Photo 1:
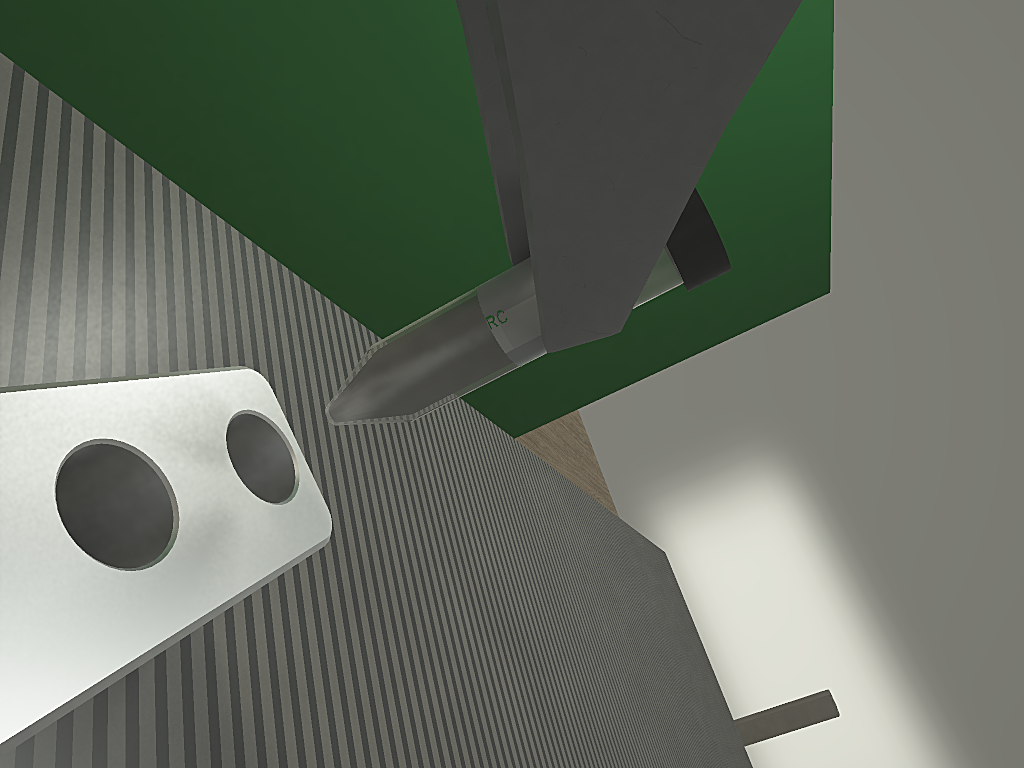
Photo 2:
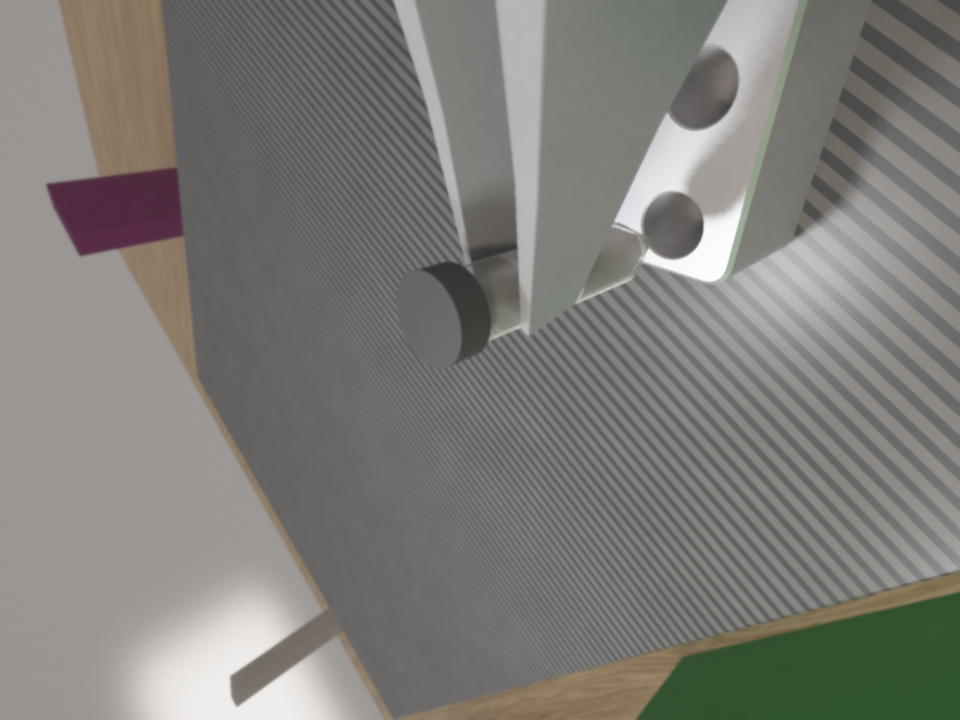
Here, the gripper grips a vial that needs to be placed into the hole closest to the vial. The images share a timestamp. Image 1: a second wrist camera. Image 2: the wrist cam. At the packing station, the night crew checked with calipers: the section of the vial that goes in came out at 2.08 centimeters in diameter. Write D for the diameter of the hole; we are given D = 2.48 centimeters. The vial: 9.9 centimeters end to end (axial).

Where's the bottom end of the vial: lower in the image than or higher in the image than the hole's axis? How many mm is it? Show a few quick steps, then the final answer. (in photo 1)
Tip at x=331, y=415, hole at x=264, y=456
Gap along the axis ≈ 20.9 mm
Pushed straight in, it lands at x=265, y=449
Its miss has a component of 6.0 px up in the image
Scale that way ≈ 3.93 px/mm
Offset = 6.0 / 3.93 = 1.5 mm
So: higher, 1.5 mm

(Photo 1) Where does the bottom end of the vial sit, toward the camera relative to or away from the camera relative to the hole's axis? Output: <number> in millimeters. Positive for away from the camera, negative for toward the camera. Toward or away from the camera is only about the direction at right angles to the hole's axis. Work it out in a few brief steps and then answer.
Photo 1: tip at x=331, y=415, hole at x=264, y=456
Photo 2: tip at x=643, y=243, hole at x=671, y=226
Let g be the gap along the axis, d the offset away from photo 1's camera, and s the offset downward in photo 1
s ≈ -1.5 mm
In photo 1 it looks 18.3 mm out along the axis: 0.83 g + 0.55 d = 18.3
In photo 2 it looks 2.2 mm across the axis (down is positive): 0.89 d - 0.46 s = 2.2
Solving: g = 20.9 mm, d = 1.7 mm
So: +1.7

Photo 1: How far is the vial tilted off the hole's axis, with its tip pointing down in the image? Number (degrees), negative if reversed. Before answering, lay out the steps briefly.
Tip at x=331, y=415
50 mm back along its center line: x=504, y=324
If it were straight, that would be at x=507, y=327
The difference has a component of 4.1 px up in the image
At about 4.33 px/mm, that's 4.1 / 4.33 = 0.9 mm
Its tail end leans asin(0.9 / 50) = 1° that way, so its tip points down in the image
So: +1

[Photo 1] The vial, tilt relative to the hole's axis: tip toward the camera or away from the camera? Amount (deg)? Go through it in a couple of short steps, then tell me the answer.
If it were straight, the vial would be seen about 62° from end-on
It's seen about 61° from end-on
Its tail end leans 62 - 61 = 1° toward the camera, so its tip points away from the camera
So: away, 1 degree
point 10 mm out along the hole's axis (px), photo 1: x=296, y=440
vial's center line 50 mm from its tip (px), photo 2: x=555, y=274
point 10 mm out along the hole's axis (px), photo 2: x=656, y=231
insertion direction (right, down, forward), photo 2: [0.73, -0.34, 0.59]
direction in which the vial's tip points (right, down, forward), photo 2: [0.72, -0.32, 0.61]
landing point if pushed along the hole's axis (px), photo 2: x=674, y=231

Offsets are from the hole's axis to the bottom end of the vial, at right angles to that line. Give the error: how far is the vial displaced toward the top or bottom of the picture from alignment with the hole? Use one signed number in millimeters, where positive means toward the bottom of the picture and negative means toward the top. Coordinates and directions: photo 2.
+2.2 mm

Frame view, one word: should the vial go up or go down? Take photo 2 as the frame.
up

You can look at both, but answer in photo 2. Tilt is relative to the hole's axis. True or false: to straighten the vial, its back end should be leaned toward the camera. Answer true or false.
false
